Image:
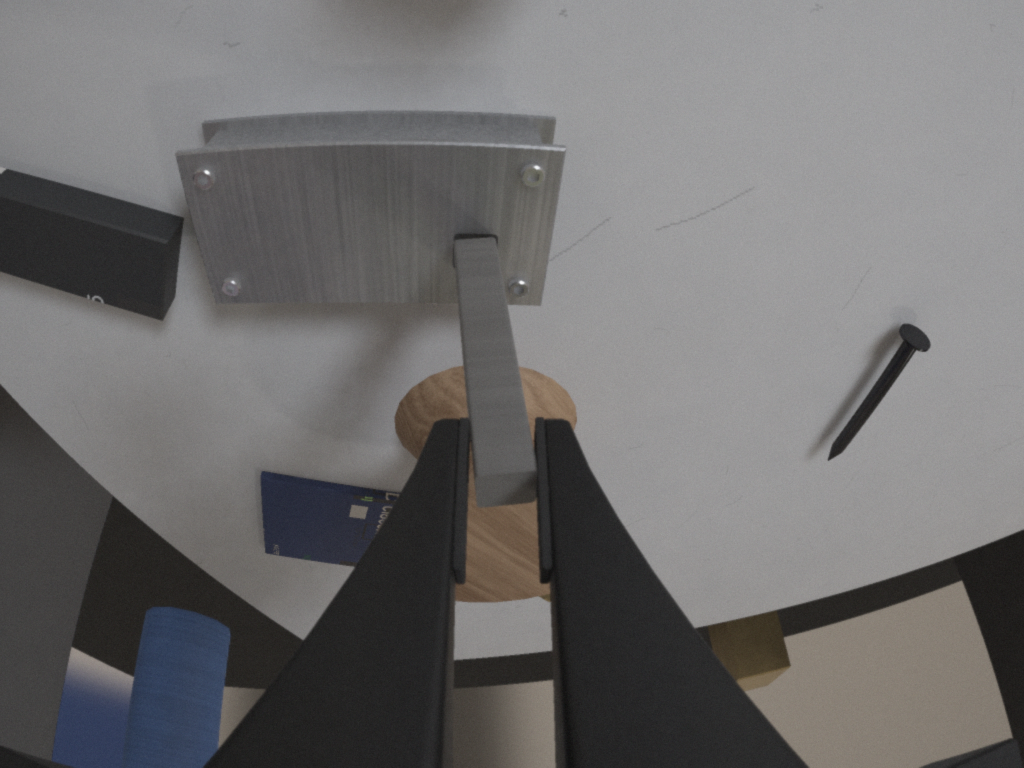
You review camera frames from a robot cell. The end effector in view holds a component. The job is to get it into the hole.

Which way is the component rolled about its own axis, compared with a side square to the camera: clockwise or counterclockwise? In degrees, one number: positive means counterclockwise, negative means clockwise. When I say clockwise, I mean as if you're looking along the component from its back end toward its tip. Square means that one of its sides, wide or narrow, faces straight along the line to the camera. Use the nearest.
-4
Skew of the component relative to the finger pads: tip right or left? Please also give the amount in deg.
left, 6°
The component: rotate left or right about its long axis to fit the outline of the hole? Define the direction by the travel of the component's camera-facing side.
right
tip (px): x=475, y=255
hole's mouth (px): x=475, y=252
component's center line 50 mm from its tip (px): x=503, y=469
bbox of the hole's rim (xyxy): [452, 233, 498, 270]
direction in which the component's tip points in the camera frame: [-0.12, -0.74, 0.67]
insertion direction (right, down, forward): [-0.06, -0.74, 0.67]
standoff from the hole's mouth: 1.3 mm
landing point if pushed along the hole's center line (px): x=474, y=252
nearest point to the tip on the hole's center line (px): x=475, y=255
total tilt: 3°
